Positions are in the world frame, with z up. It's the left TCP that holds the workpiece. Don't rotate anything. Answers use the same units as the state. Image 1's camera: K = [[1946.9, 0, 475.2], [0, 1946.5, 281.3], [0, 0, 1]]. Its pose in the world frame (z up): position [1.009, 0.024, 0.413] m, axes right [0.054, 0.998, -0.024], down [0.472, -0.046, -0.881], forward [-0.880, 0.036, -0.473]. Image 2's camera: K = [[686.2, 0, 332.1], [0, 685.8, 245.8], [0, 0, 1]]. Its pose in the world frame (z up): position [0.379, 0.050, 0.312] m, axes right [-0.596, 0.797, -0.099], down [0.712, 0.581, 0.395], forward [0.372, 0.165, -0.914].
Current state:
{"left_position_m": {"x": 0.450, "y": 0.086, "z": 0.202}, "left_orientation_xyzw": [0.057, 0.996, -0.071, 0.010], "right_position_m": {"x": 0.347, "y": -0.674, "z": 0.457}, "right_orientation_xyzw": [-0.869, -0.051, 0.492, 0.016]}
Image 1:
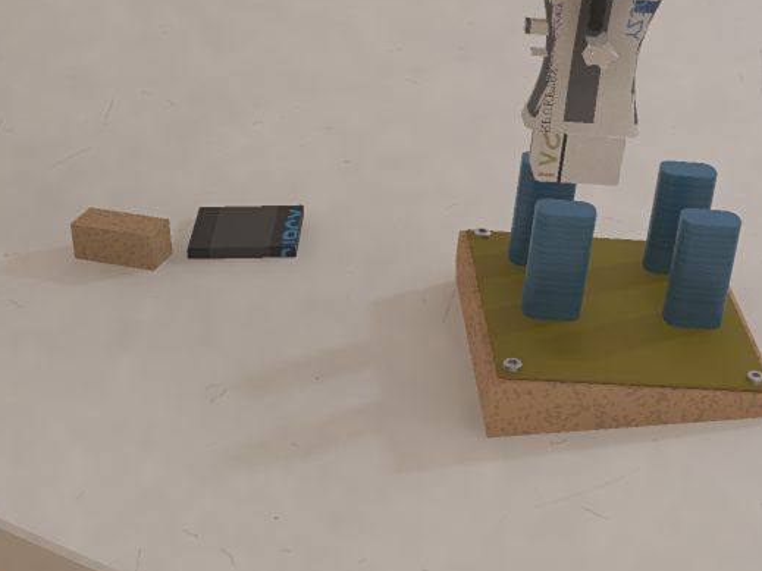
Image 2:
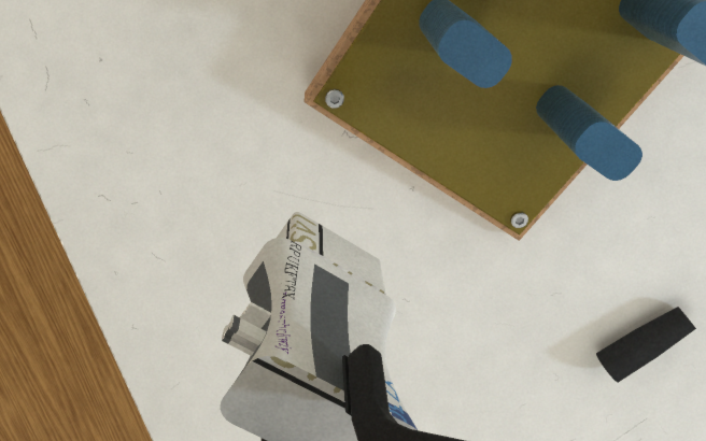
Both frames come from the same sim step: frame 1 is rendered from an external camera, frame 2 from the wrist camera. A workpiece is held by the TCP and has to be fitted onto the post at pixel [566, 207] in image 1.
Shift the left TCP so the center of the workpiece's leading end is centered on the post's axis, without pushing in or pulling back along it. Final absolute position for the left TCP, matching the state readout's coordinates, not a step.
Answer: {"x": 0.388, "y": 0.096, "z": 0.200}

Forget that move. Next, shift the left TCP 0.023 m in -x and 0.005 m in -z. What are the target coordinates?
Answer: {"x": 0.427, "y": 0.086, "z": 0.197}
